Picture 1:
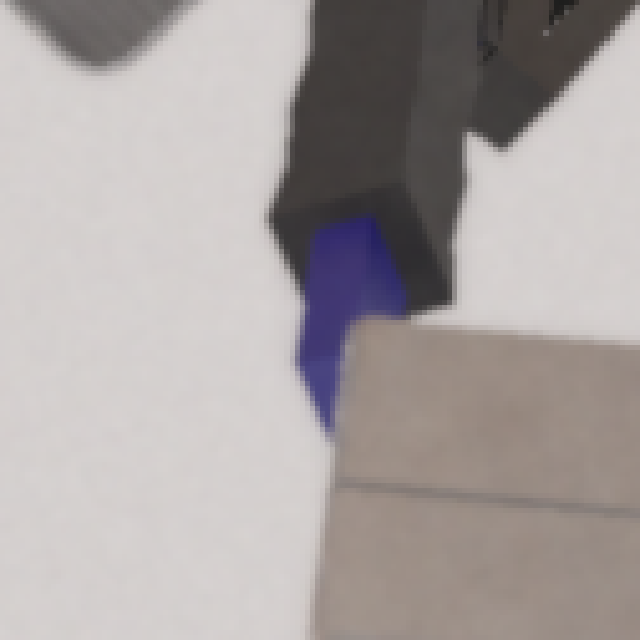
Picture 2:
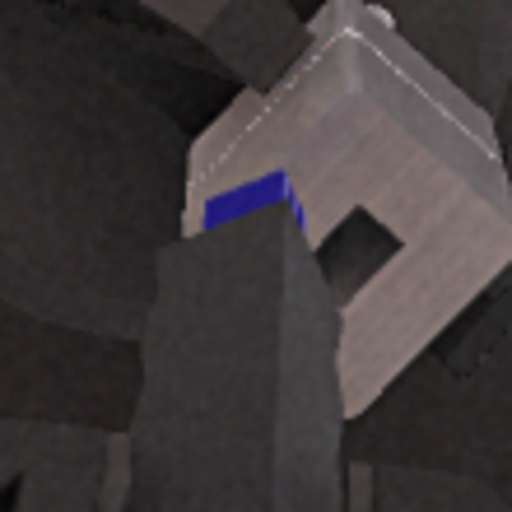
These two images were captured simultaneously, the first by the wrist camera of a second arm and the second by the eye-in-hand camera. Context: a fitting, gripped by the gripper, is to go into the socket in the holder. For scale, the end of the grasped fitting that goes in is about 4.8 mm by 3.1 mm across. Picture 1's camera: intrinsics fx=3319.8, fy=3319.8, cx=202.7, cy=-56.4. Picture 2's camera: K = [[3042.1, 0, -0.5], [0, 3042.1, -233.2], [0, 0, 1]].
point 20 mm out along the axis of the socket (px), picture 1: (507, 264)
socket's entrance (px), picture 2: (350, 256)

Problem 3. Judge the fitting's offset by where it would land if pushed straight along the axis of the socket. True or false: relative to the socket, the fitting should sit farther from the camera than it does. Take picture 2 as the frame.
True

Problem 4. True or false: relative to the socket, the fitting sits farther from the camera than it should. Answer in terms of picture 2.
False

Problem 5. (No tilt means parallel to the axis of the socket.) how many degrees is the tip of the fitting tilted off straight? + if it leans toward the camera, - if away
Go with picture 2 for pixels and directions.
+2°

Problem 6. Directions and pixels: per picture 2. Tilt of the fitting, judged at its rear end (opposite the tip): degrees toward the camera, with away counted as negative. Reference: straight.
-2°
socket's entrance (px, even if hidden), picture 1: (493, 482)
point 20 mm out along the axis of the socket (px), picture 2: (361, 382)
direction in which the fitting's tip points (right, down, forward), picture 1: [-0.12, 0.44, -0.89]
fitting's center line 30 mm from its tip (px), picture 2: (240, 423)
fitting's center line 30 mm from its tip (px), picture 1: (386, 92)

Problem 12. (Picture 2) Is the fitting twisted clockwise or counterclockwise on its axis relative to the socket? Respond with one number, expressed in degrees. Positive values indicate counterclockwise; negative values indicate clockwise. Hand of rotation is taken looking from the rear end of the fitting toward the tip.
-24

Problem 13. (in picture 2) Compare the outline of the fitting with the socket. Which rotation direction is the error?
Clockwise
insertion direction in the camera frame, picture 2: [0.08, -0.17, 0.98]
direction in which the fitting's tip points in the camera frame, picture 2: [0.11, -0.20, 0.97]
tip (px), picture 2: (255, 206)

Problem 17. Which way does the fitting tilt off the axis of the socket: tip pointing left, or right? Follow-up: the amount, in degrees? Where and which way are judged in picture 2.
right, 1 deg
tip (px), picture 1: (340, 398)
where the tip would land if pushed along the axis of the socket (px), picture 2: (255, 177)
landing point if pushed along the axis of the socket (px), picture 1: (330, 462)

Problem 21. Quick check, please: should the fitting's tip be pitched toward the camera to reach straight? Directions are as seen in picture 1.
Yes

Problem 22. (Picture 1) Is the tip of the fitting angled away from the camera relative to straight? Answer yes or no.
yes

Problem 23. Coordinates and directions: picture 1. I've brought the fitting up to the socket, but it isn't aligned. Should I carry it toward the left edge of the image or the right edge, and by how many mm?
The right edge, 7.4 mm
